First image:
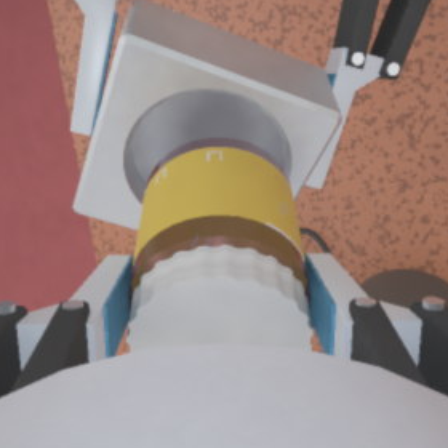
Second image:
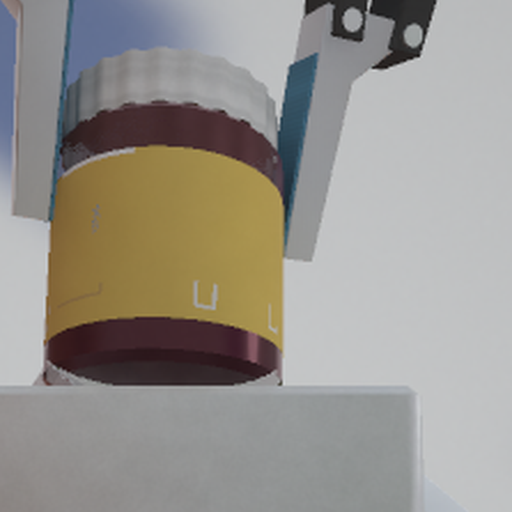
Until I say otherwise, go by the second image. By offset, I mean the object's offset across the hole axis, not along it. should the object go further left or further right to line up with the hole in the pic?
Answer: further right
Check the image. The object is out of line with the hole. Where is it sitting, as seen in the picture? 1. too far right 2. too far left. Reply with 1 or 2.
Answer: 2
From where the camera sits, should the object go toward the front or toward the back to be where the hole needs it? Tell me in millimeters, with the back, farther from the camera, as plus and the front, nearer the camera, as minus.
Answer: -6.3 mm
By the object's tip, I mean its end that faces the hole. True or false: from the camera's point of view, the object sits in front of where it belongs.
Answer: False
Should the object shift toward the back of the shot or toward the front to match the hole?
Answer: Toward the front
